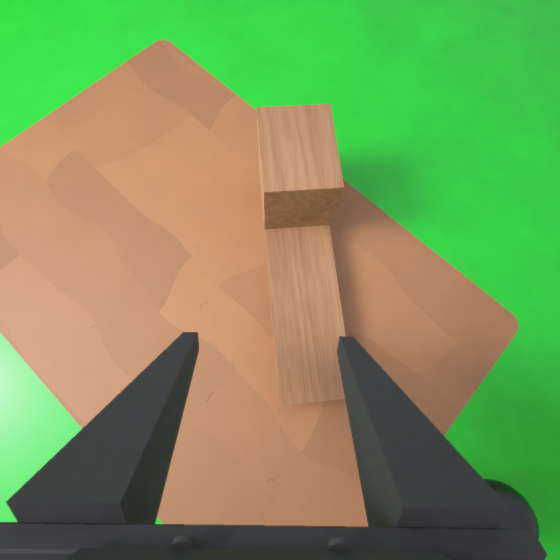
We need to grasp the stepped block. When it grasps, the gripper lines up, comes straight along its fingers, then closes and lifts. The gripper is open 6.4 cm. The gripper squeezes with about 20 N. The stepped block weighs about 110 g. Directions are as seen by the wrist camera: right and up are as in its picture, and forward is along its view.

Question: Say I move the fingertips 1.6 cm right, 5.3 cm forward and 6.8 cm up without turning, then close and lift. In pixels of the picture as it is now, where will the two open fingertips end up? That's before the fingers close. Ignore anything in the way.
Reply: (246, 214) and (349, 218)

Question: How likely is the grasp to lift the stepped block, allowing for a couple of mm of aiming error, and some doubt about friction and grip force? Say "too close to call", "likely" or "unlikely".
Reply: likely

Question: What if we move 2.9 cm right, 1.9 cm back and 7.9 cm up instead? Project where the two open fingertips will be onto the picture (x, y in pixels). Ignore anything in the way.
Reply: (258, 150) and (416, 157)

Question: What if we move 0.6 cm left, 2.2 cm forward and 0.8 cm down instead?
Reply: (197, 347) and (320, 351)
